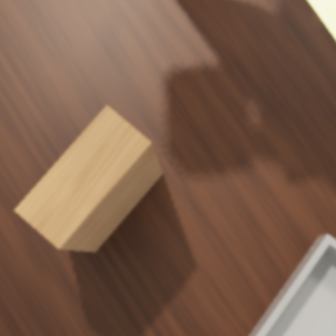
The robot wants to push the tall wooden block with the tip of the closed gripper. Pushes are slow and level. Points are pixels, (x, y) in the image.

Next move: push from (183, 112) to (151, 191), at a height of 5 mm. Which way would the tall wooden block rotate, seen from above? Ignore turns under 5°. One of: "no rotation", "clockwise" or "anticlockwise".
clockwise
